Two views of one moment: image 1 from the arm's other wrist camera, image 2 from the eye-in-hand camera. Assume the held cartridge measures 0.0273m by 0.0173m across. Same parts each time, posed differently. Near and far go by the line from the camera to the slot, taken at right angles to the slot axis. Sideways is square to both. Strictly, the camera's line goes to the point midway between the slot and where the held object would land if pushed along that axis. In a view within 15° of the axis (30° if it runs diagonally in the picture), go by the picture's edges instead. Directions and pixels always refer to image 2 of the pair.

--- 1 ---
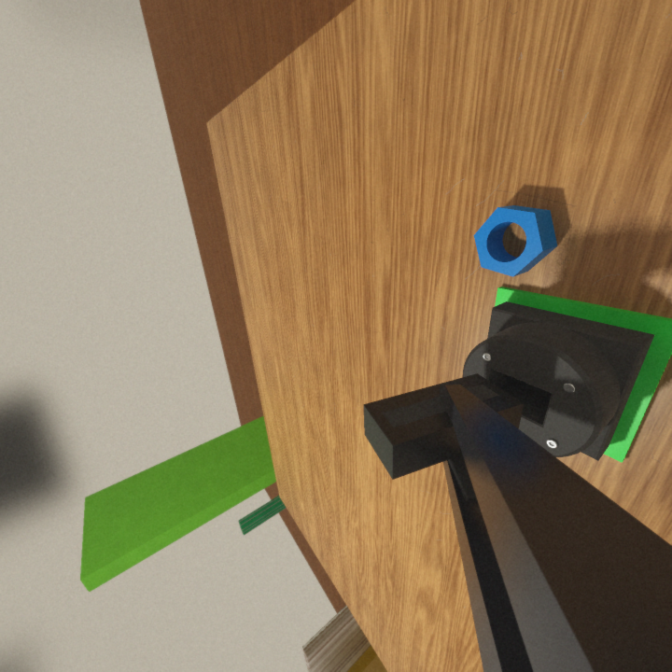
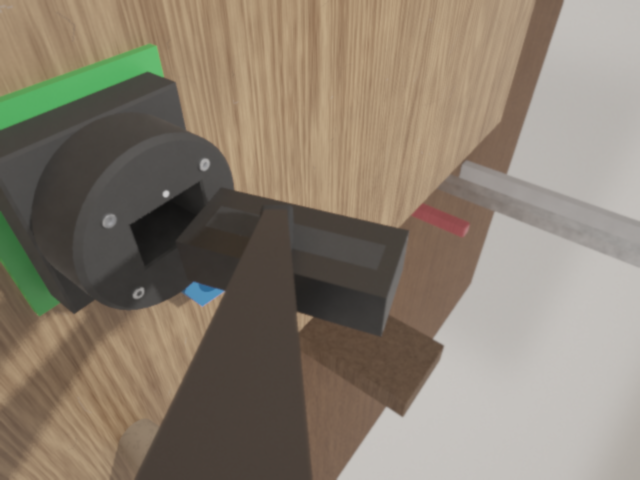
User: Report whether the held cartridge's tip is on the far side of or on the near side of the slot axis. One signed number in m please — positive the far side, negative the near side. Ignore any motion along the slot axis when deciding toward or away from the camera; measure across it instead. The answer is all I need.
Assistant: 0.002
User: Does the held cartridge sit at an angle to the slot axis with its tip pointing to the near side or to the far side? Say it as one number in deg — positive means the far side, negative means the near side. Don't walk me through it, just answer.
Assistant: -9
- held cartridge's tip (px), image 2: [204, 232]
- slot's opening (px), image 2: [174, 224]
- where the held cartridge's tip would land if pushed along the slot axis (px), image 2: [181, 219]
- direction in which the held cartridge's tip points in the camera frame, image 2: [-0.94, -0.23, 0.25]

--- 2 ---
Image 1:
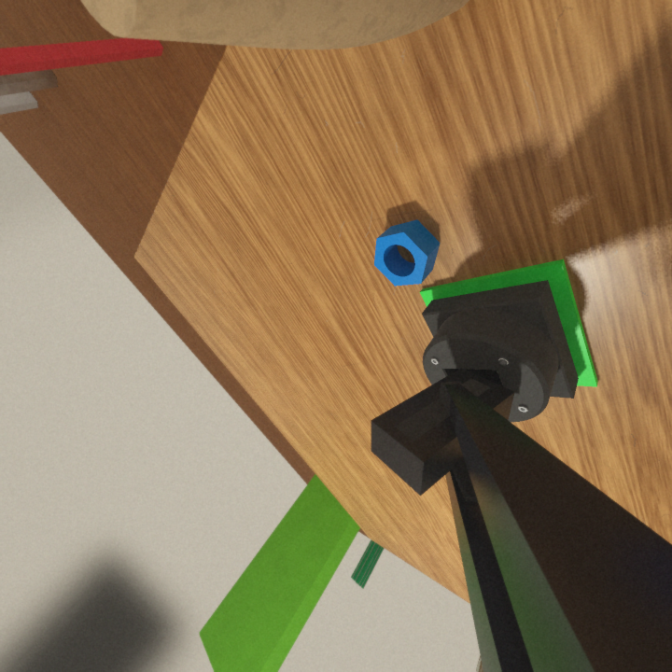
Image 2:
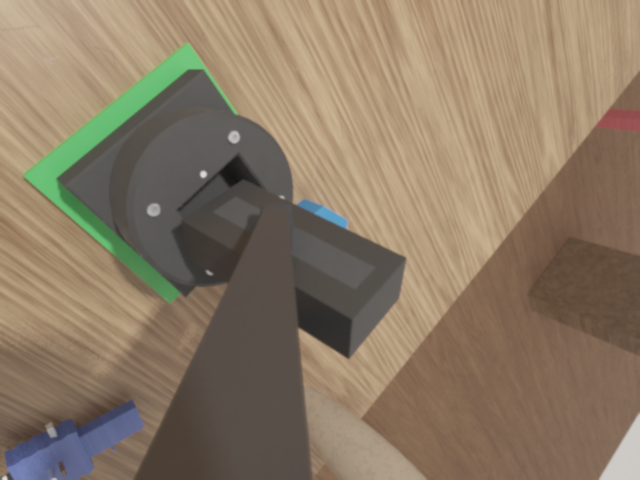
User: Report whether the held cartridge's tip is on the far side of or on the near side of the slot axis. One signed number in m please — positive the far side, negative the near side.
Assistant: -0.003
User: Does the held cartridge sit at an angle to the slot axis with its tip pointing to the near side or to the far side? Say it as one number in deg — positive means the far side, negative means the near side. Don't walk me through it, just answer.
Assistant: -23
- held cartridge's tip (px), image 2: [217, 219]
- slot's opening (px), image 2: [224, 200]
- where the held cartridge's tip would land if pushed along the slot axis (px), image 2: [209, 214]
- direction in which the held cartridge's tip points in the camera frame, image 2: [-0.80, -0.41, 0.44]

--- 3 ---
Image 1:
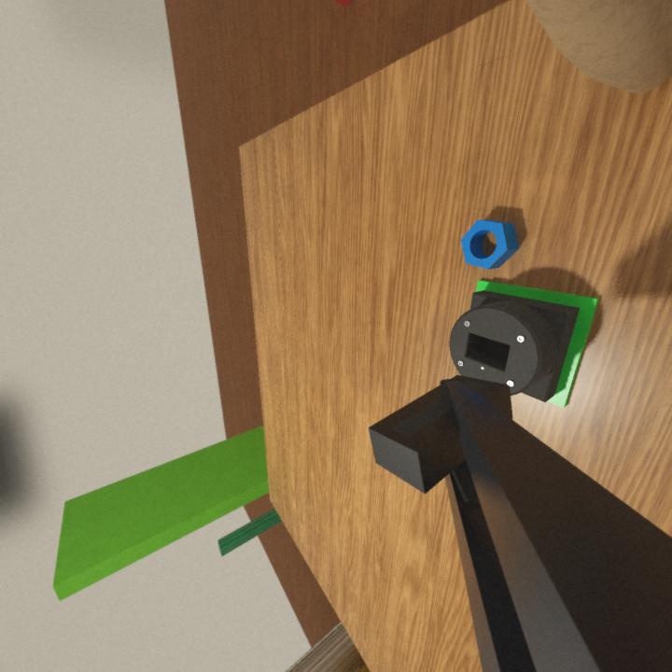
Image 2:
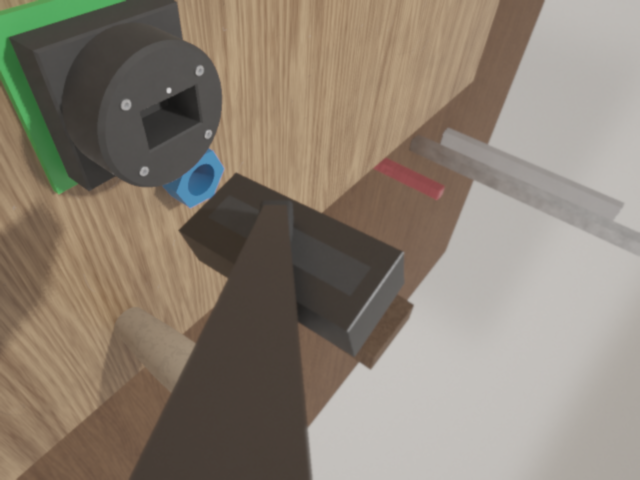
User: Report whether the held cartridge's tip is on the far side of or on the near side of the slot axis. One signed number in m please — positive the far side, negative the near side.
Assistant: -0.018
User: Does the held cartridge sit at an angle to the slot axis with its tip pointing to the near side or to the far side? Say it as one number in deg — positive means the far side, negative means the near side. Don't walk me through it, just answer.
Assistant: 4
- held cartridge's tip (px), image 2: [216, 216]
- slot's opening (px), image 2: [173, 118]
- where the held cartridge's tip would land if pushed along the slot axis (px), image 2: [112, 150]
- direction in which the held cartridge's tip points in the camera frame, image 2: [-0.80, -0.41, 0.44]

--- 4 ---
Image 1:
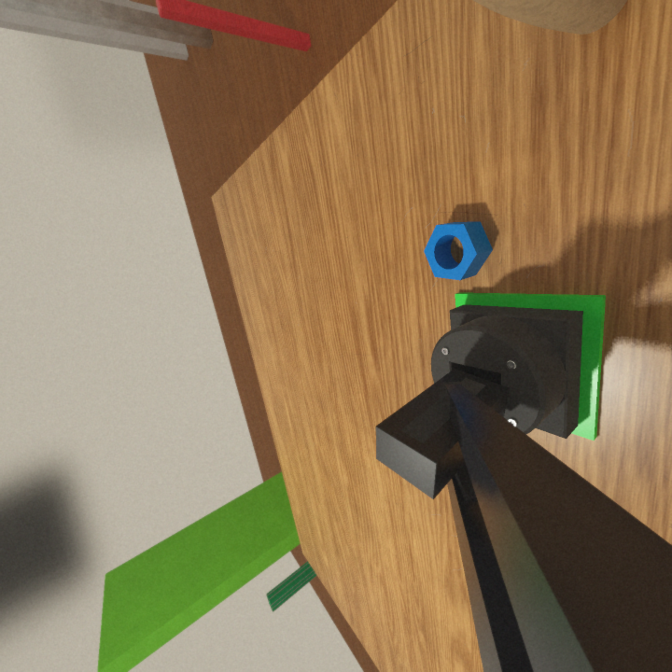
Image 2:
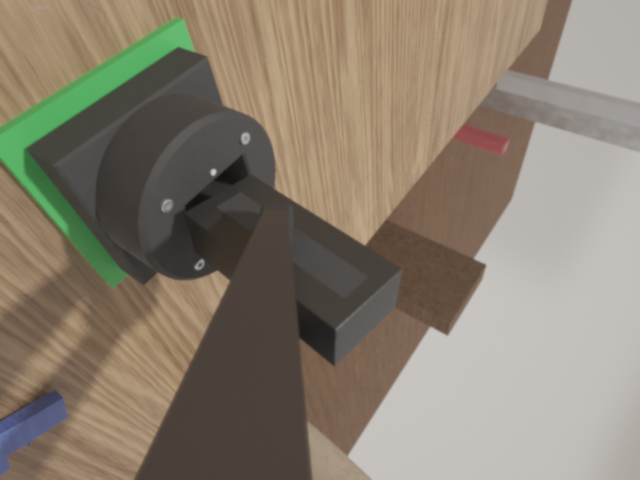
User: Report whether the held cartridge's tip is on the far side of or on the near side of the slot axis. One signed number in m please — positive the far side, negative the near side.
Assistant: -0.003
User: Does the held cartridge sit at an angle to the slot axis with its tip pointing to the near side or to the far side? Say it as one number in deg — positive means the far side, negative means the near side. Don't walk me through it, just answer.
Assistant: 3
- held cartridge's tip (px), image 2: [222, 212]
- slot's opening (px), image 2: [223, 198]
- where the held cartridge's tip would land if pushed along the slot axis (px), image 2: [211, 206]
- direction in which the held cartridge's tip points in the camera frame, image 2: [-0.73, -0.48, 0.49]

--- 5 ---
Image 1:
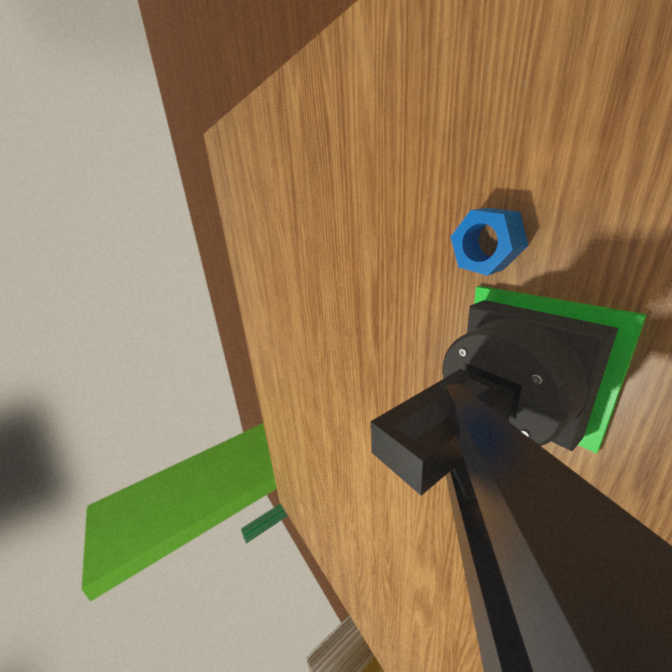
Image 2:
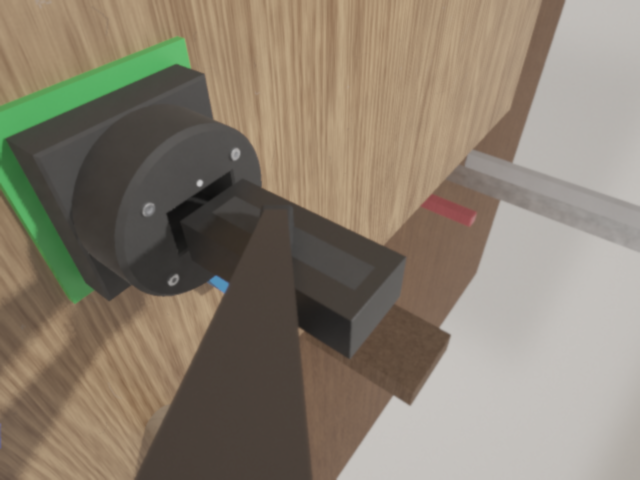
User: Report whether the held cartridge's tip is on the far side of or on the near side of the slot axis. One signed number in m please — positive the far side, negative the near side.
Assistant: 0.000
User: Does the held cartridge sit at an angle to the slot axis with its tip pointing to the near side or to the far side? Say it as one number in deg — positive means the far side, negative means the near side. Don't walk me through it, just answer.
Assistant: 0
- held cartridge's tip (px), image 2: [217, 218]
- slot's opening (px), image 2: [206, 212]
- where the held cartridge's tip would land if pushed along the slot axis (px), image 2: [206, 212]
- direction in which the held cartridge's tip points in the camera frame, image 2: [-0.80, -0.41, 0.44]

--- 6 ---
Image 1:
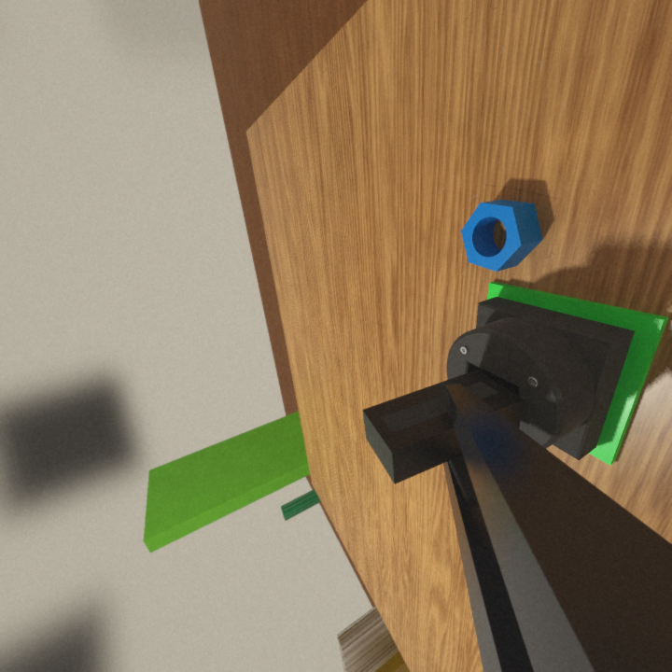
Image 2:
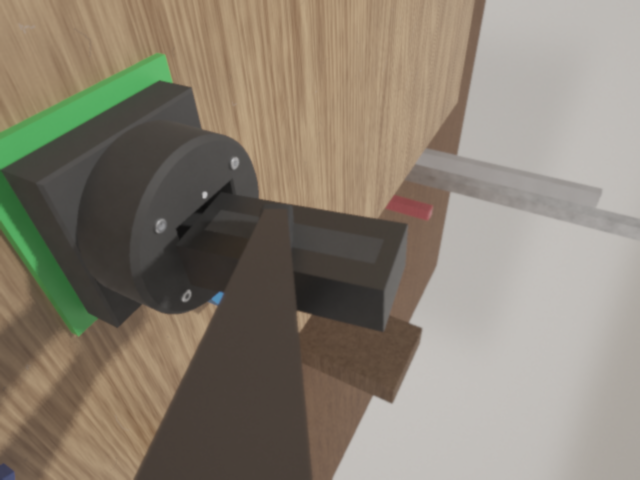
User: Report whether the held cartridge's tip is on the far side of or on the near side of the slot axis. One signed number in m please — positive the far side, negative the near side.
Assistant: -0.004
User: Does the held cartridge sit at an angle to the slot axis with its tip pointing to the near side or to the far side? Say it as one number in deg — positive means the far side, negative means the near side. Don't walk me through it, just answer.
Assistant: -3
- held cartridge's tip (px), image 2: [205, 237]
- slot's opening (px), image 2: [211, 224]
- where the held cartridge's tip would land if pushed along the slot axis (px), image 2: [199, 235]
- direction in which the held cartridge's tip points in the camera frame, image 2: [-0.93, -0.18, 0.31]
